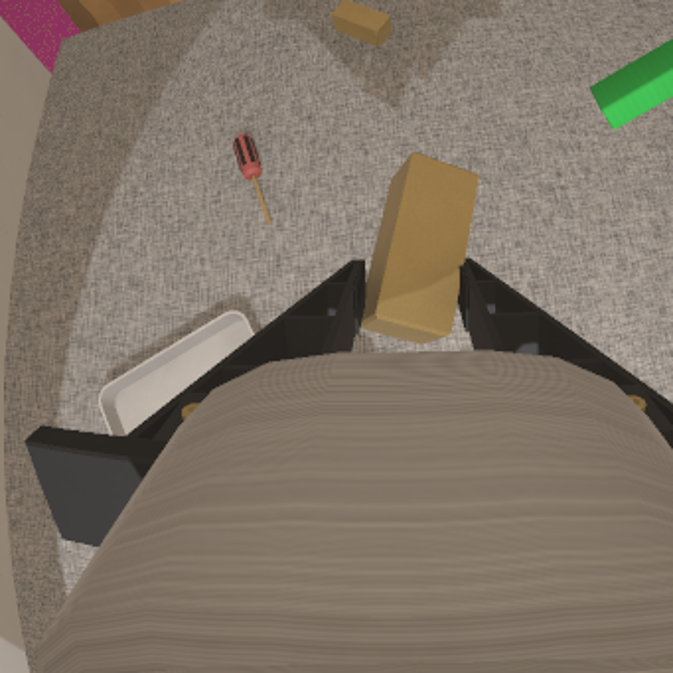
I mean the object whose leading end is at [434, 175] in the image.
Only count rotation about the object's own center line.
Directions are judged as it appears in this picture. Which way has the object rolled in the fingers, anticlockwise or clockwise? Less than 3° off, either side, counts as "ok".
Clockwise
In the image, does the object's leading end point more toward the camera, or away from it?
Away
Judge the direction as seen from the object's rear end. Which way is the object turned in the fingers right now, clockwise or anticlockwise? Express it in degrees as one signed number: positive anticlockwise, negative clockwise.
-19
